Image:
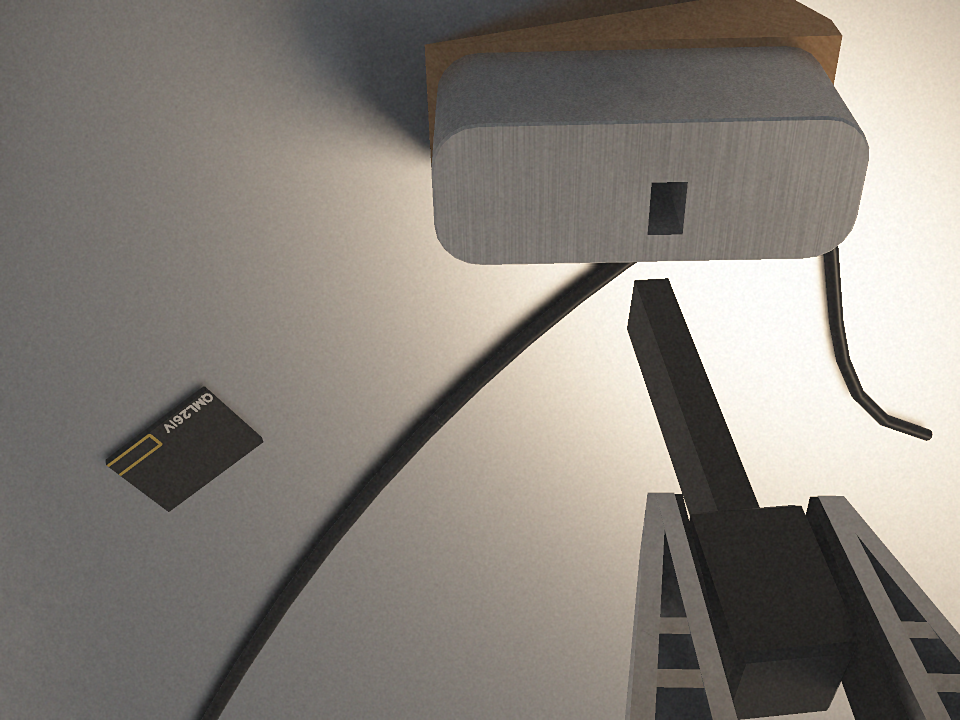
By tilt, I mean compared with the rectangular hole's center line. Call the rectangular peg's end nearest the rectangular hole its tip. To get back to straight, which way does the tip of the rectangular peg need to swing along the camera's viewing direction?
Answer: Away from the camera
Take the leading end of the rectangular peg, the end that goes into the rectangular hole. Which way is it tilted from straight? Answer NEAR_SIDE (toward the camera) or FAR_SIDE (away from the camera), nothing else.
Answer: NEAR_SIDE
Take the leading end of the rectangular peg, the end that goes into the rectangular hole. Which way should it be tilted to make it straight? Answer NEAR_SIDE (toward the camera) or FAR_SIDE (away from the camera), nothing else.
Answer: FAR_SIDE
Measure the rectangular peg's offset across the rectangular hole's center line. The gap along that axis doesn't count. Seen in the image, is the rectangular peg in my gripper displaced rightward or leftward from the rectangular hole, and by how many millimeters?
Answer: Leftward, 8 mm
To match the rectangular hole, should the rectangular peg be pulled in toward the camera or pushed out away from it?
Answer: Pushed out
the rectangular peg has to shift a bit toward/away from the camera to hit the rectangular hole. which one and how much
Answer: away, 10 mm
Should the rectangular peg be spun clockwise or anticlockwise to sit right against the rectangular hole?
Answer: anticlockwise
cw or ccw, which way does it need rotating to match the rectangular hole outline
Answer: ccw
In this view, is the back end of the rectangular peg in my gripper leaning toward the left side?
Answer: No
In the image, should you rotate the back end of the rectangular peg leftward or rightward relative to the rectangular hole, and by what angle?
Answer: Leftward, 5.1°
